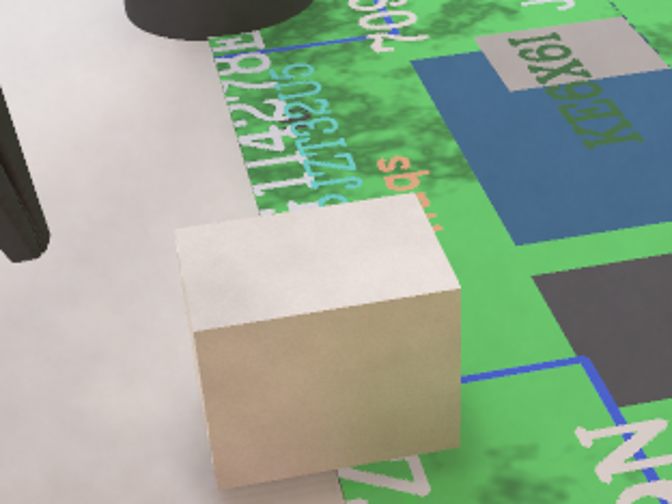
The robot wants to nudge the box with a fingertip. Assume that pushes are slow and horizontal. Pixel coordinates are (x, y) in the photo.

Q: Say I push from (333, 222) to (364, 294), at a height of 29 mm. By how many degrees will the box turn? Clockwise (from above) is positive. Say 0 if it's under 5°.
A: 15
